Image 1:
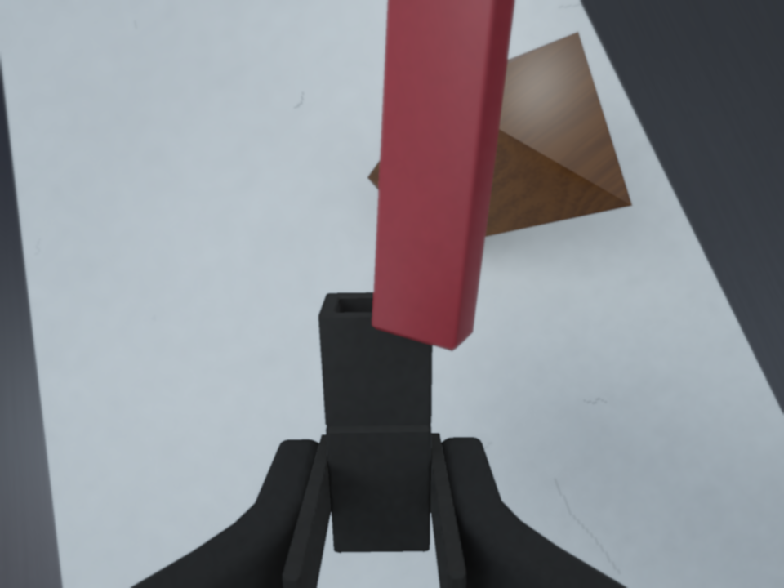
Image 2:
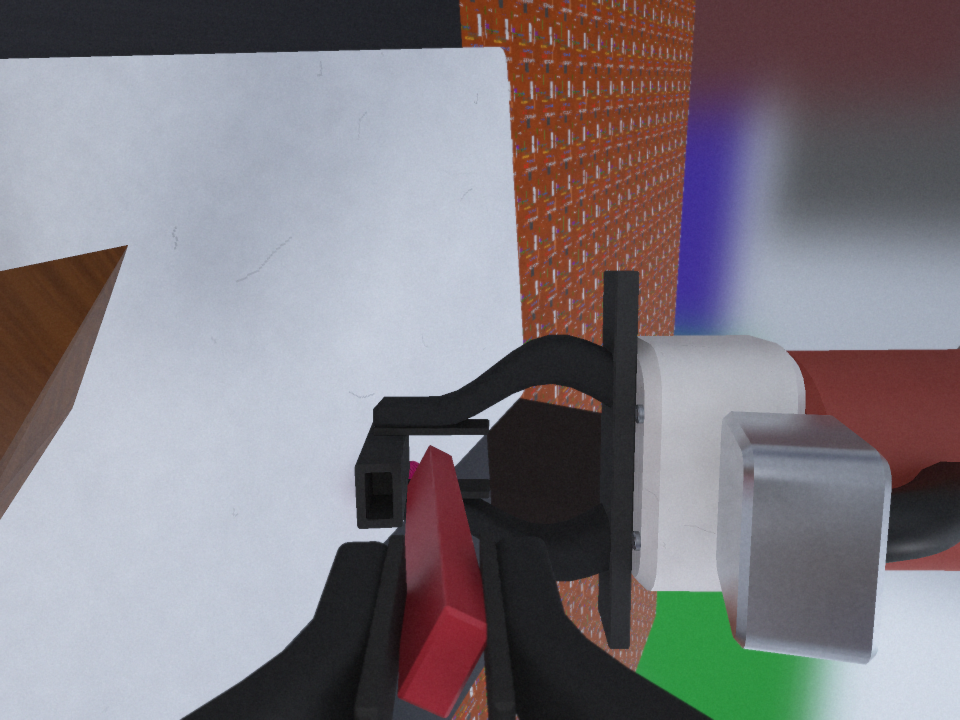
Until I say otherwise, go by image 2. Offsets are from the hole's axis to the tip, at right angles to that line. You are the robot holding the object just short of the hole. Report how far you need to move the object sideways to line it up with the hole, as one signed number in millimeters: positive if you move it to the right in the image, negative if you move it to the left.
-11.2 mm
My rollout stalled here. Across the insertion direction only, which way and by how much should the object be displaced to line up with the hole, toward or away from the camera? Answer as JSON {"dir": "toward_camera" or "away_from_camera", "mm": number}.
{"dir": "away_from_camera", "mm": 8.1}
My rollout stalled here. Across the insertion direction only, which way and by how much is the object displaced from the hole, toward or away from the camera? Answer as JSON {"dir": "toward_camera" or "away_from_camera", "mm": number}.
{"dir": "toward_camera", "mm": 8.1}
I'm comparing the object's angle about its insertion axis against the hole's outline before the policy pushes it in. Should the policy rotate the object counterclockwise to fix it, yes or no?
Yes.
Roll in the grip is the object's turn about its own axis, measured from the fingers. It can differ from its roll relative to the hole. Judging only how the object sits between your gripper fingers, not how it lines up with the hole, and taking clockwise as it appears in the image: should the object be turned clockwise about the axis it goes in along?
No
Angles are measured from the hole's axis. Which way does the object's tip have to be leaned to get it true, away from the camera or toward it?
Toward
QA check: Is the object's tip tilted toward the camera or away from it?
The tip is tilted 4° away from the camera.
